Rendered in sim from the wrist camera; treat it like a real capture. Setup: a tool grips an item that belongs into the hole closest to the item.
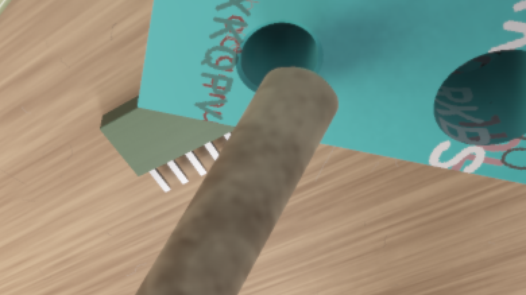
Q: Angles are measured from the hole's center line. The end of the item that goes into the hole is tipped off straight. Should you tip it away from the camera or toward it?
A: away
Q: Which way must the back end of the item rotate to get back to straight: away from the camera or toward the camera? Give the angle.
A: Toward the camera, 21°
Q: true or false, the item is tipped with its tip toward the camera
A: true
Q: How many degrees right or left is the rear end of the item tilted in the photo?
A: 24° left.
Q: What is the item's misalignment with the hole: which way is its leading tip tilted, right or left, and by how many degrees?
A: Right, 24 degrees
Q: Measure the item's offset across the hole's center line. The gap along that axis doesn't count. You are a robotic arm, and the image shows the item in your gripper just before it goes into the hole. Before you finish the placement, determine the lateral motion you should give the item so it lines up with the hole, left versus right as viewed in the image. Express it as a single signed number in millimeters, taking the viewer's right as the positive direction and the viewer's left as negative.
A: -5.8 mm
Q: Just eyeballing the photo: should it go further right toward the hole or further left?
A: It should go further left.
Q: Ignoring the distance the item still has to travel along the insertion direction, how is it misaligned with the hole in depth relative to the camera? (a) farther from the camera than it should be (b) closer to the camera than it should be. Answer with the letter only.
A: a
